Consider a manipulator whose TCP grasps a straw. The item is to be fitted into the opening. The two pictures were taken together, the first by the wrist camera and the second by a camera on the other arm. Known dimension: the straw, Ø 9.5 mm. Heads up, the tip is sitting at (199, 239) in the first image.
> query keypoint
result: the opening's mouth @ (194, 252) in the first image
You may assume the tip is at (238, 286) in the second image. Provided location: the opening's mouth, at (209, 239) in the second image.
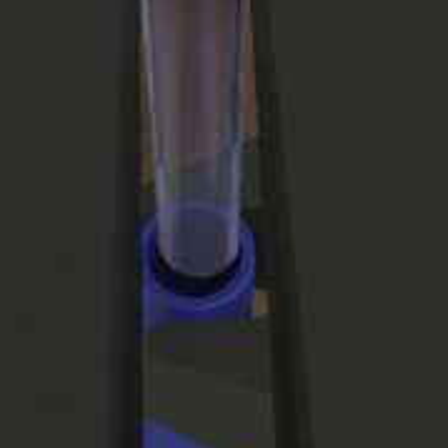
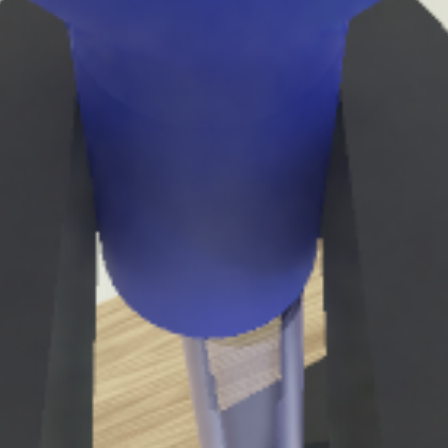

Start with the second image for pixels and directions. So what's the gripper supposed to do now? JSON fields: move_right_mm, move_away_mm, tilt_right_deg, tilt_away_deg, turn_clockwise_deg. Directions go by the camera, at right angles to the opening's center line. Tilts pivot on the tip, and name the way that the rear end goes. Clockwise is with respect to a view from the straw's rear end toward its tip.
{"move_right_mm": -2.1, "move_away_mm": 0.5, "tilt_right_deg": -2, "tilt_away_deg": 0, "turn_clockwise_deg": 0}
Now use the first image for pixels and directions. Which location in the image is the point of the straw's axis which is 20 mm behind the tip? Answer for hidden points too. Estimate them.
(197, 158)
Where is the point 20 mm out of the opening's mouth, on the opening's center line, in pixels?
(191, 169)
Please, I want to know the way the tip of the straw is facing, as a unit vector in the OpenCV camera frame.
[0.03, 0.63, 0.78]
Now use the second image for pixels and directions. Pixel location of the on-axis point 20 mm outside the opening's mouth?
(210, 341)
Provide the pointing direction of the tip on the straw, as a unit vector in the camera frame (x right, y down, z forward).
[-0.06, -0.46, -0.89]
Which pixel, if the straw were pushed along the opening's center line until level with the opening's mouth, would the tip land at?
(239, 245)
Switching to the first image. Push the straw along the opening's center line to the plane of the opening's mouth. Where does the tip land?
(199, 267)
